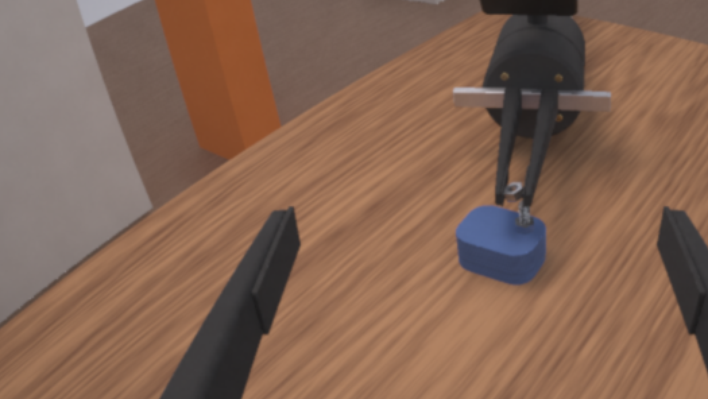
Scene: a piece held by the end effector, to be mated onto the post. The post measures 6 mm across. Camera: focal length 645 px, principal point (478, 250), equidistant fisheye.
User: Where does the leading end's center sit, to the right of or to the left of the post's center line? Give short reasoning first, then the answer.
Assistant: Leading end at (515, 196), post at (524, 203)
Gap along the axis ≈ 4.0 mm
Pushed straight on, it lands at (515, 202)
Its miss has a component of 8.3 px left
Scale that way ≈ 1.95 px/mm
Offset = 8.3 / 1.95 = 4.3 mm
So: left
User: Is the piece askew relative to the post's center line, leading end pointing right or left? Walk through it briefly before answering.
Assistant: Leading end at (515, 196)
10 mm back along its center line: (509, 180)
If it were straight, that would be at (515, 180)
The difference has a component of 6.2 px left
At about 2.0 px/mm, that's 6.2 / 2.0 = 3.1 mm
Its top leans asin(3.1 / 10) = 18° that way, so its leading end points right
So: right
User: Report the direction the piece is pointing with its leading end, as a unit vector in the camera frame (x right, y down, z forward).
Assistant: [0.36, 0.75, 0.56]
